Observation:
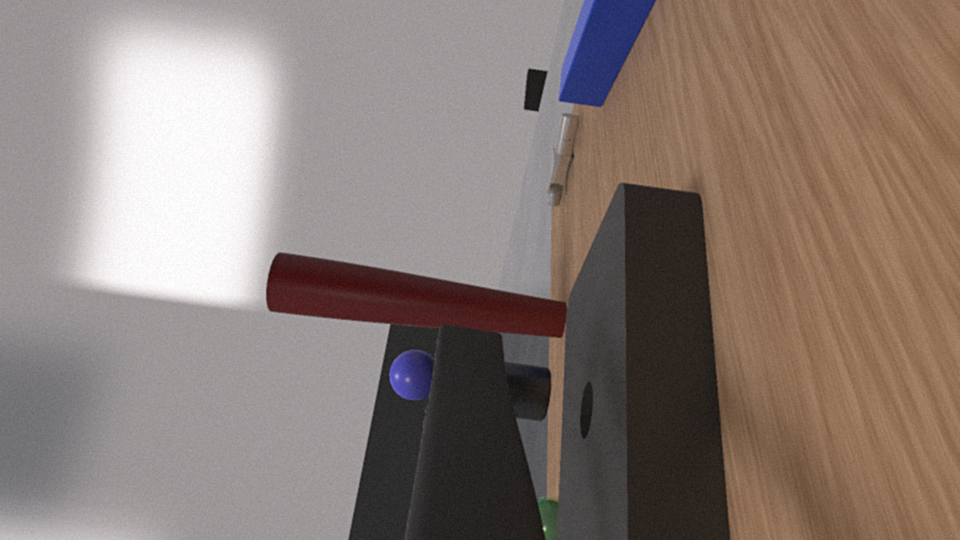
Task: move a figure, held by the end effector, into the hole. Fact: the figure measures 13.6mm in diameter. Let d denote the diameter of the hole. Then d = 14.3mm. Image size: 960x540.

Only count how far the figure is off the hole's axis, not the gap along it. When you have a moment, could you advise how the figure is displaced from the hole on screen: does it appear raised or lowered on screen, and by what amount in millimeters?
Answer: Raised, 2 mm

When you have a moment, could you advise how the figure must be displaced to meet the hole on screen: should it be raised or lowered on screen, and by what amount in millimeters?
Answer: Lowered, 2 mm

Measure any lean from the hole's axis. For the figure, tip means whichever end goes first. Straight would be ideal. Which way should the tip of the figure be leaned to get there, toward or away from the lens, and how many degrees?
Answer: Toward the lens, 2.9°
